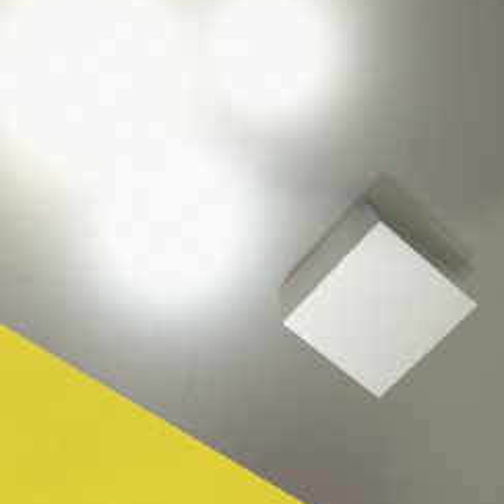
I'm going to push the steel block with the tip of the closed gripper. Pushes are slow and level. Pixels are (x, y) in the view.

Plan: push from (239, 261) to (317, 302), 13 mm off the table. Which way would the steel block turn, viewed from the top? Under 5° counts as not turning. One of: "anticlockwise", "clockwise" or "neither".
anticlockwise

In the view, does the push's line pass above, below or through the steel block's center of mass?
Below it

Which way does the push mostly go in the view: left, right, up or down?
right
